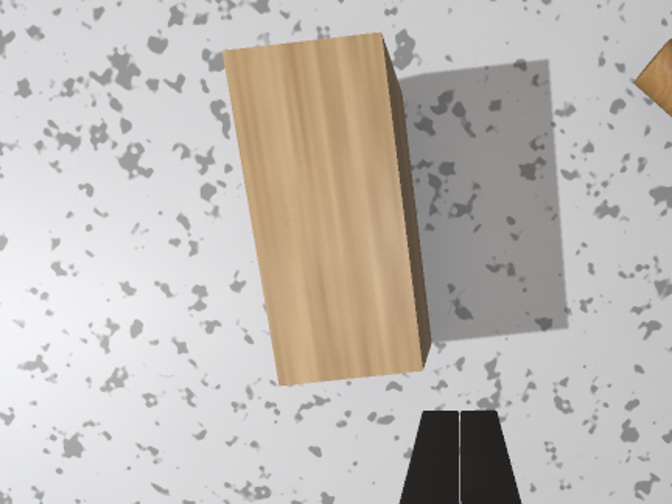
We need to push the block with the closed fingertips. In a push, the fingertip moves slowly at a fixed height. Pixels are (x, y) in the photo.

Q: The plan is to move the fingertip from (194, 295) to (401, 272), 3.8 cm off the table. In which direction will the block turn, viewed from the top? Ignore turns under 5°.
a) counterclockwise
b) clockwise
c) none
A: a
